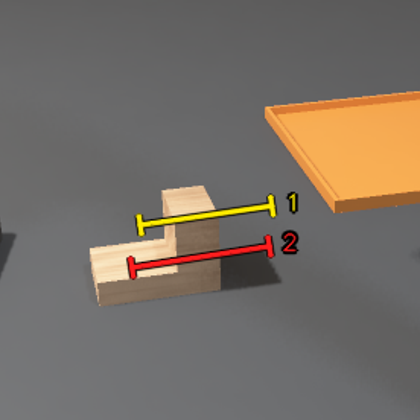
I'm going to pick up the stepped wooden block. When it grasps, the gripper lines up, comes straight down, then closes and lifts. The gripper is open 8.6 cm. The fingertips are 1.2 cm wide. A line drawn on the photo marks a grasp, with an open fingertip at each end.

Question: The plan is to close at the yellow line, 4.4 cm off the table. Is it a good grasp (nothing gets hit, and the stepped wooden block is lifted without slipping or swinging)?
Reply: Yes
